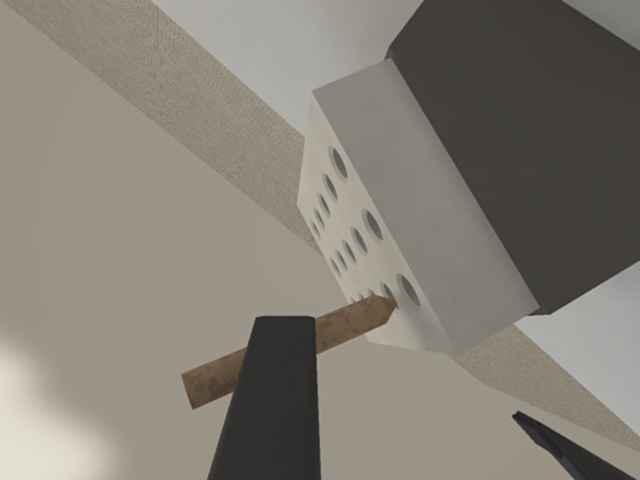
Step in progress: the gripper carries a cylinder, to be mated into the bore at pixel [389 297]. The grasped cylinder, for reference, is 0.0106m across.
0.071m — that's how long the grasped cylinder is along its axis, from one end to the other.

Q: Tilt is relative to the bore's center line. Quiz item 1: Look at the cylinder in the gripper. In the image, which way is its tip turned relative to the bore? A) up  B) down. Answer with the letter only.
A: B

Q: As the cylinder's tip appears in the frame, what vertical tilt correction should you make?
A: Tip tilted up

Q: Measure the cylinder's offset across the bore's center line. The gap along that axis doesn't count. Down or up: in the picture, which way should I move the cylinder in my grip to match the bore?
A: up

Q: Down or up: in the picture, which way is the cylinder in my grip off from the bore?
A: down

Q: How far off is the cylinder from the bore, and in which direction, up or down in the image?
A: 2 mm down

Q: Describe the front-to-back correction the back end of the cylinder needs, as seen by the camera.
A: Leaning away from the camera

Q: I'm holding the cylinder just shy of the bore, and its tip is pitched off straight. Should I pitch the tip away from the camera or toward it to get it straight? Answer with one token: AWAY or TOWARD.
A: TOWARD

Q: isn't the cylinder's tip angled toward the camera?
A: no

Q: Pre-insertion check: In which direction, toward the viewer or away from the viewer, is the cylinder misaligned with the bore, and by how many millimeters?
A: Toward the viewer, 11 mm

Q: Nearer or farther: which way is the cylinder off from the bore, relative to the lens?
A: Nearer
